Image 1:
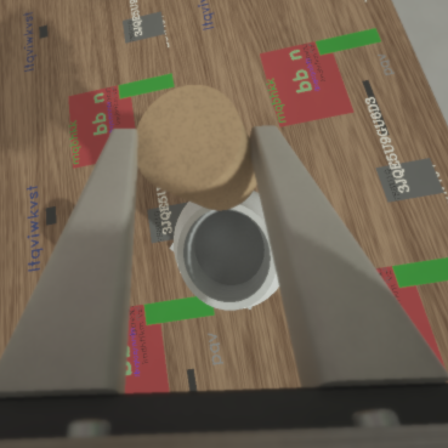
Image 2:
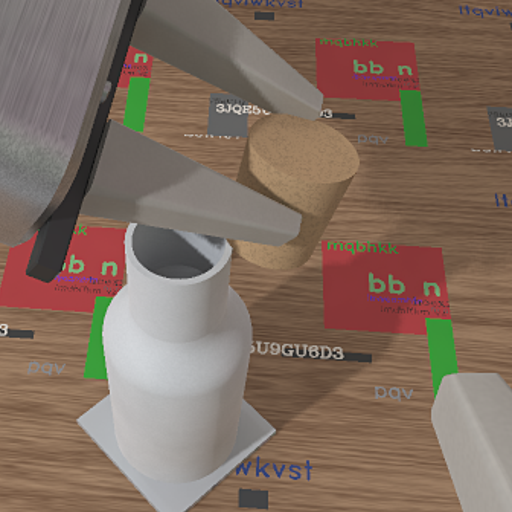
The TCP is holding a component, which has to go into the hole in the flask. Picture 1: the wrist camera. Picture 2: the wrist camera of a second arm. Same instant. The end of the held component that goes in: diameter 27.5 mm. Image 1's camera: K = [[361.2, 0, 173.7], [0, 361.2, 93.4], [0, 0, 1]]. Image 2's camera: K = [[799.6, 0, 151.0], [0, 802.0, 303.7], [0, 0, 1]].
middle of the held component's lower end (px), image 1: (219, 169)
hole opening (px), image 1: (226, 253)
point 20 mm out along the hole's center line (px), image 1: (223, 260)
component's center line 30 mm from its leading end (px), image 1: (186, 136)
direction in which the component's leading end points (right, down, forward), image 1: [0.38, 0.45, 0.81]
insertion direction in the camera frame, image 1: [0.17, 0.32, 0.93]
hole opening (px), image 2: (178, 240)
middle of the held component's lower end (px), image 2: (268, 237)
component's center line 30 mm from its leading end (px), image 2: (302, 150)
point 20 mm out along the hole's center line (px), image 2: (179, 195)
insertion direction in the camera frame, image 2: [0.02, 0.55, 0.83]
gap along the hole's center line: 8.5 mm
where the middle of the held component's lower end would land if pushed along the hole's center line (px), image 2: (265, 255)
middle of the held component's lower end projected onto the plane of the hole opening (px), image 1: (220, 172)
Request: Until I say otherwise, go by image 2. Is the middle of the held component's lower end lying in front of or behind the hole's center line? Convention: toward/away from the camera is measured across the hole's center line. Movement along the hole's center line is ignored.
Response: in front
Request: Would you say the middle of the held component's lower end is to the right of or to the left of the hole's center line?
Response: right
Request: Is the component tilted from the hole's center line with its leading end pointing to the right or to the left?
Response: left
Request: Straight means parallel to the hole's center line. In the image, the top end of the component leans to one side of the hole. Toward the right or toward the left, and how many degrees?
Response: Toward the right, 11°
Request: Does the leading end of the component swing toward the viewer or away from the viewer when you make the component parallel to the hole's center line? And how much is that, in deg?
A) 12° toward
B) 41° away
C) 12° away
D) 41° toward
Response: C
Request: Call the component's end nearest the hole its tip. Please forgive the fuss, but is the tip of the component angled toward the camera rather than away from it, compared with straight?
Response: Yes
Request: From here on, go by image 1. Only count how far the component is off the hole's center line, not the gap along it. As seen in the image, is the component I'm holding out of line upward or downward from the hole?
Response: upward
